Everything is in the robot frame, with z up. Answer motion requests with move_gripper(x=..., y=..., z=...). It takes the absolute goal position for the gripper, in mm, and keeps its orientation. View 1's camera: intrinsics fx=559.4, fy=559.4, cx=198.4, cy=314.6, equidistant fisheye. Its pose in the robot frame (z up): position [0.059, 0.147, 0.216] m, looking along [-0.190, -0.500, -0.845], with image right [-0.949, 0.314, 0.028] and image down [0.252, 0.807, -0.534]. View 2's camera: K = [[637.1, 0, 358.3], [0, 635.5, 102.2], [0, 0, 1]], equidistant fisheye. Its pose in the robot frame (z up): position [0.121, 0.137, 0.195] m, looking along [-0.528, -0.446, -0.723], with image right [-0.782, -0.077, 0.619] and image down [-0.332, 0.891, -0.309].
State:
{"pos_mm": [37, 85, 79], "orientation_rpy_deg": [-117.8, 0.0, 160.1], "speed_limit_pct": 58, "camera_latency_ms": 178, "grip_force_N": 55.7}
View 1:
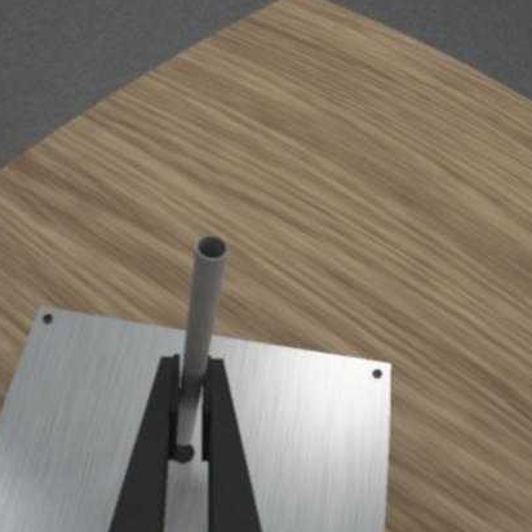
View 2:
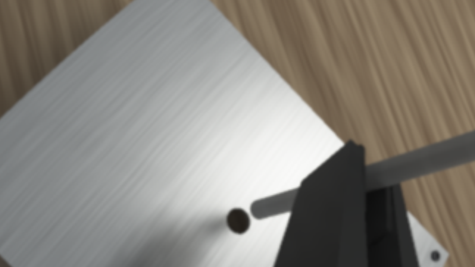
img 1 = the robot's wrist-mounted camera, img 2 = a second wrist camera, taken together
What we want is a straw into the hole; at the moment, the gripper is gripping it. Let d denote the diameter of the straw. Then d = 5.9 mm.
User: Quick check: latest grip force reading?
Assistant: 55.7 N

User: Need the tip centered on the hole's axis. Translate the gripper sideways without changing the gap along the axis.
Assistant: move_gripper(x=38, y=87, z=79)
